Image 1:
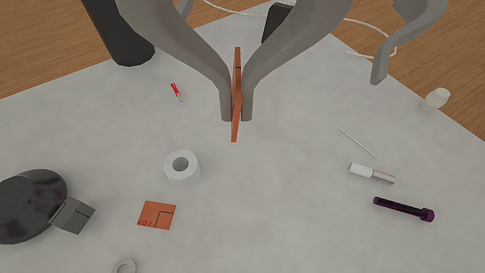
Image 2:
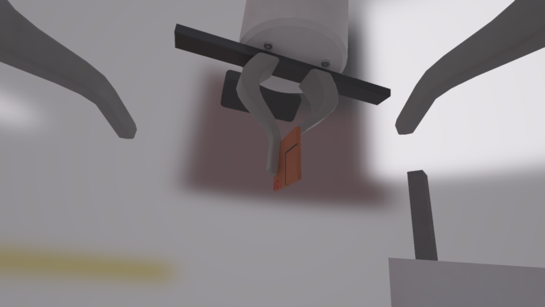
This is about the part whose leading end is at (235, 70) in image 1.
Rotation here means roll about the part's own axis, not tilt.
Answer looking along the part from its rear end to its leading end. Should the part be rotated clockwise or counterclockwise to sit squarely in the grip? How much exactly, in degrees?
counterclockwise, 6 degrees

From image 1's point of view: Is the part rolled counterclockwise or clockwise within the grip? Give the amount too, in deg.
clockwise, 6 degrees

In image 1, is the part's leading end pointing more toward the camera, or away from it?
away

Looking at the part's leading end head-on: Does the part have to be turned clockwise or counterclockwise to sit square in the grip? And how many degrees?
clockwise, 6 degrees

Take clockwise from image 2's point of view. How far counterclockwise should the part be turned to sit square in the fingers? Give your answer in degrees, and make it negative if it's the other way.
-6
